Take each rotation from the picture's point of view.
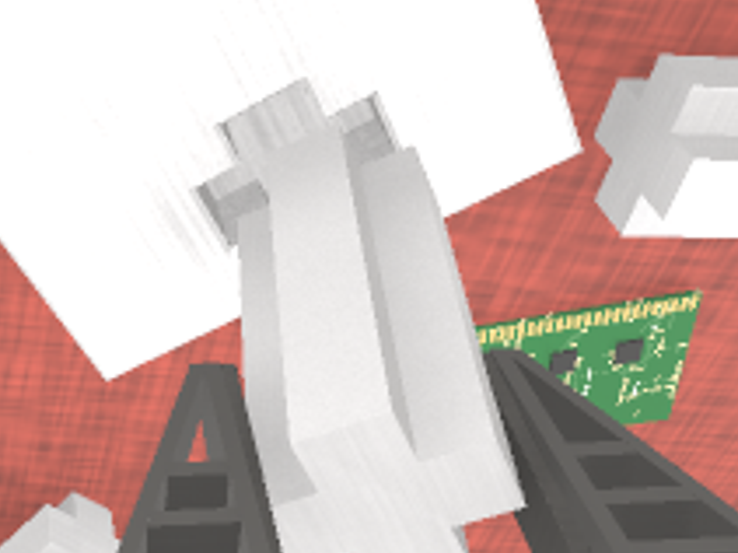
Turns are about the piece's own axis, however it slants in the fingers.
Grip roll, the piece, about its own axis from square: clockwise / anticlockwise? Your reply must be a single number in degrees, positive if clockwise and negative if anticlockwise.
-28
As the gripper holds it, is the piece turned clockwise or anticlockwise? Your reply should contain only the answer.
anticlockwise
